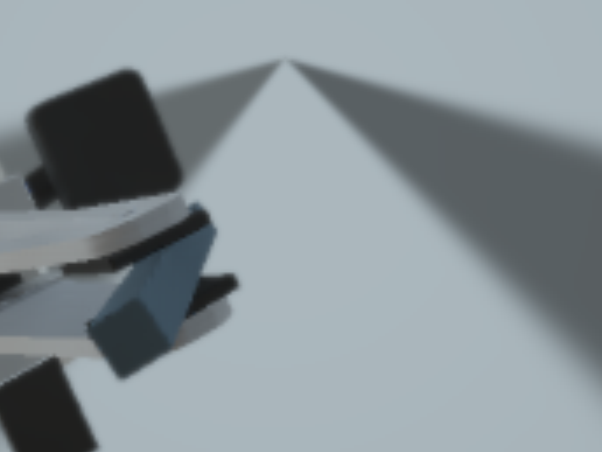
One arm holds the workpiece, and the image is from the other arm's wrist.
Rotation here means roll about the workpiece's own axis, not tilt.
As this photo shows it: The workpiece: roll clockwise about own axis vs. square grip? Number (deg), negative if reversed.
-10
